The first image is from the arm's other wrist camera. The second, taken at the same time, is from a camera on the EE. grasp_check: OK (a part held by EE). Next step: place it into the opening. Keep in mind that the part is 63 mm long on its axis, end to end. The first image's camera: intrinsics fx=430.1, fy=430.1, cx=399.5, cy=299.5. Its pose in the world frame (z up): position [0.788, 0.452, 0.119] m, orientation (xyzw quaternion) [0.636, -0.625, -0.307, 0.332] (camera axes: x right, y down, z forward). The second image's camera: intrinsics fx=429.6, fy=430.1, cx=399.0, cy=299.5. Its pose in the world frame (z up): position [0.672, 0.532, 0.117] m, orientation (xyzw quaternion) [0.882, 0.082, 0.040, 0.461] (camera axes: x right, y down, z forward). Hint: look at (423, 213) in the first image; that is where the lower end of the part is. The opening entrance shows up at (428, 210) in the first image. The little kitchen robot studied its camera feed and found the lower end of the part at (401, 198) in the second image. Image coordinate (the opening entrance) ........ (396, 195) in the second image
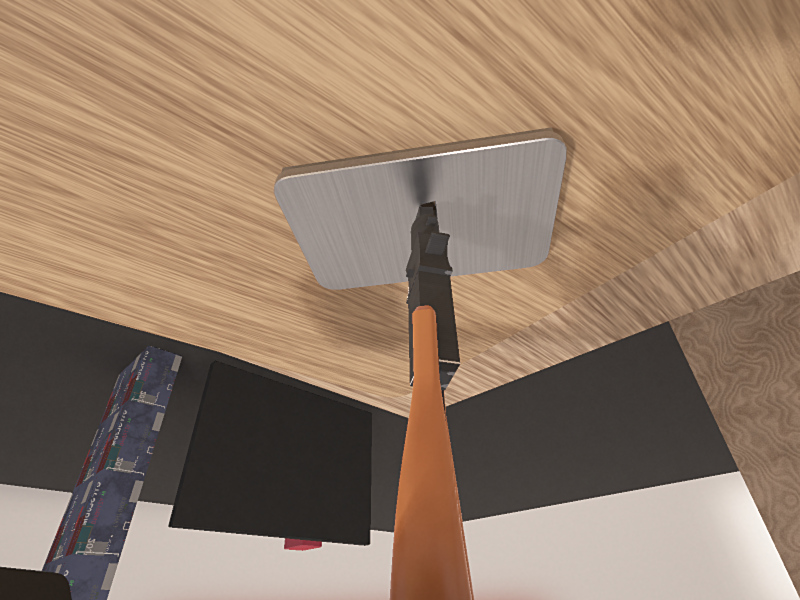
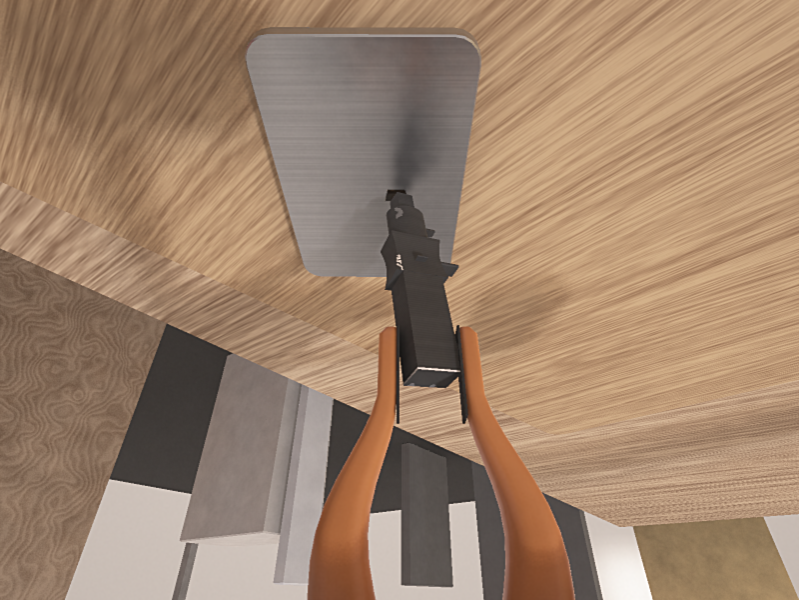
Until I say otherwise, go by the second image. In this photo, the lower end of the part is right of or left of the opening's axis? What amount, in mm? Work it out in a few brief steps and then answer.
Tip at (401, 198), opening at (396, 195)
Gap along the axis ≈ 3.3 mm
Pushed straight in, it lands at (401, 191)
Its miss has a component of 5.6 px right
Scale that way ≈ 3.05 px/mm
Offset = 5.6 / 3.05 = 1.8 mm
Final answer: 1.8 mm right
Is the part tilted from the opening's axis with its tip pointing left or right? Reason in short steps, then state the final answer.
Tip at (401, 198)
50 mm back along its center line: (424, 331)
If it were straight, that would be at (401, 333)
The difference has a component of 23.0 px right
At about 3.92 px/mm, that's 23.0 / 3.92 = 5.9 mm
Its tail end leans asin(5.9 / 50) = 7° that way, so its tip points left
Final answer: Left
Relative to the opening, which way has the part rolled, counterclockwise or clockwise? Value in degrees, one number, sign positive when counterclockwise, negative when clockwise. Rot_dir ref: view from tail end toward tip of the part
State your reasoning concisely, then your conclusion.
Across its tip, its midline runs from (392, 196) to (411, 200)
Matched to the opening, that would run from (391, 199) to (412, 197)
So it's rolled about 22° clockwise
Final answer: -22
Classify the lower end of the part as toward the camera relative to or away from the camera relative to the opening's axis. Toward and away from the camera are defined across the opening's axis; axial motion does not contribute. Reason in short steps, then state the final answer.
The second image: tip at (401, 198), opening at (396, 195)
The first image: tip at (423, 213), opening at (428, 210)
Let g be the gap along the axis, d the offset away from the second image's camera, and s the offset to the right in the second image
s ≈ 1.8 mm
In the second image it looks 0.8 mm out along the axis: 0.66 g + 0.75 d - 0.01 s = 0.8
In the first image it looks -1.8 mm across the axis (right is positive): 1.0 d - 0.02 s = -1.8
Solving: g = 3.2 mm, d = -1.8 mm
Final answer: Toward
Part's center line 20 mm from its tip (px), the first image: (426, 253)
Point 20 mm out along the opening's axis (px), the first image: (433, 254)
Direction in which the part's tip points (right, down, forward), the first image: [0.00, -0.73, 0.68]
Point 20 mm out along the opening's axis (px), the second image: (395, 241)
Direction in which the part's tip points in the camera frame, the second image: [-0.11, -0.81, 0.57]
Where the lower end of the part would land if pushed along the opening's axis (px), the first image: (423, 207)
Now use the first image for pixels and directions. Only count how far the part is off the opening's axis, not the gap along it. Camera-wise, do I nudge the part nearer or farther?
farther
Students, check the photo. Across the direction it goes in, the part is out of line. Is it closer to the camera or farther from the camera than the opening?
Closer
